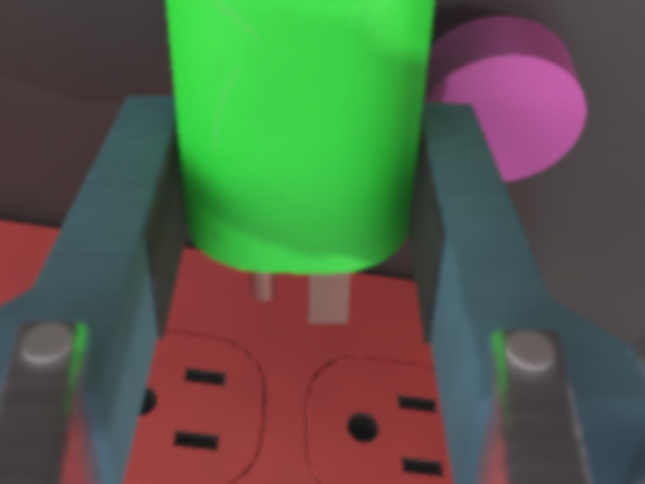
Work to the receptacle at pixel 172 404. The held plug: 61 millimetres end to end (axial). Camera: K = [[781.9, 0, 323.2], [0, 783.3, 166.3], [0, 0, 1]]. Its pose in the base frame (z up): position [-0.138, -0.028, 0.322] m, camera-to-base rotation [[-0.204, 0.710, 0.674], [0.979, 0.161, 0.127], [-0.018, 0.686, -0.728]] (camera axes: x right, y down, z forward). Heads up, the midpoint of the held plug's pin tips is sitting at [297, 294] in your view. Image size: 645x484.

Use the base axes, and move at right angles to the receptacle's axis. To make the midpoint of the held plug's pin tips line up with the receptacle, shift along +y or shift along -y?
-y
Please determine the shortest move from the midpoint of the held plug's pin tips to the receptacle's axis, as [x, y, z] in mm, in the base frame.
[0.0, -18.0, 9.2]
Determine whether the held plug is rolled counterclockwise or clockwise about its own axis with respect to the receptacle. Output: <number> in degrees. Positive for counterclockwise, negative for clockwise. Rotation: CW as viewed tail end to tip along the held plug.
0
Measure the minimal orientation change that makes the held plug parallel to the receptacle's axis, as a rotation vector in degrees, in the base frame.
[0, 9, -10]
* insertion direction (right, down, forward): [-0.20, 0.71, 0.67]
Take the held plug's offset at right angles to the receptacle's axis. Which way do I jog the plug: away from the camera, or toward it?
toward
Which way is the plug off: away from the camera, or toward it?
away
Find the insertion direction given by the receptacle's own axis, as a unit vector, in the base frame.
[1.00, 0.00, 0.00]
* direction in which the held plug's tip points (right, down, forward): [-0.03, 0.82, 0.57]
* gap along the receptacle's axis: 25.0 mm
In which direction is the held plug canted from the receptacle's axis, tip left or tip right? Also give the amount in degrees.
right, 11°
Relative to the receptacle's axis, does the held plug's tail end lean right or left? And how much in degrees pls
left, 11°
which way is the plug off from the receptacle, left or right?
right
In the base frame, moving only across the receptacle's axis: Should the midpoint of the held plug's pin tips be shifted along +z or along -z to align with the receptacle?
+z
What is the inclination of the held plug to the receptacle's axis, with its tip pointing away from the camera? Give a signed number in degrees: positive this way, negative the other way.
-8
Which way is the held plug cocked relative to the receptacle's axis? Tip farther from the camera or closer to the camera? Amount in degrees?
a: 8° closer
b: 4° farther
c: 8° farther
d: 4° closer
a
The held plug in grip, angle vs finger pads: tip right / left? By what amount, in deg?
0°
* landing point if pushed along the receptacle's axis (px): [274, 372]
